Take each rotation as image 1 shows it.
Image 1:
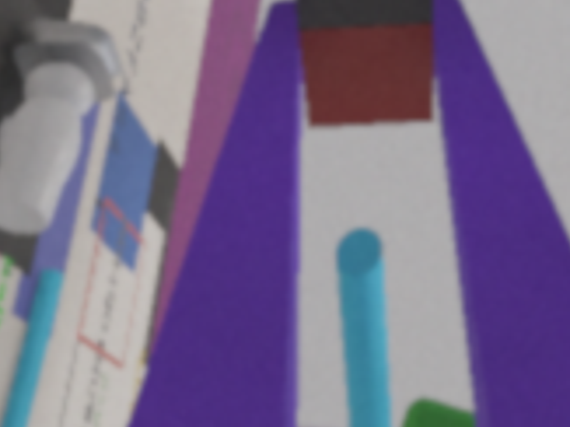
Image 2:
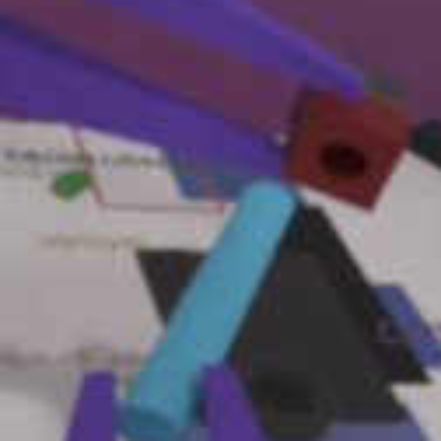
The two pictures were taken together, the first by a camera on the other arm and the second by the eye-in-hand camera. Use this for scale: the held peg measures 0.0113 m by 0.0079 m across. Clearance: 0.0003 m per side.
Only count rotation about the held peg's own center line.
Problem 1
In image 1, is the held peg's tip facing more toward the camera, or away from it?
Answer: toward
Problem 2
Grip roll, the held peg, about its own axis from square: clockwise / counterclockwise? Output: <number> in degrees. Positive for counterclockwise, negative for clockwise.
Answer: 13
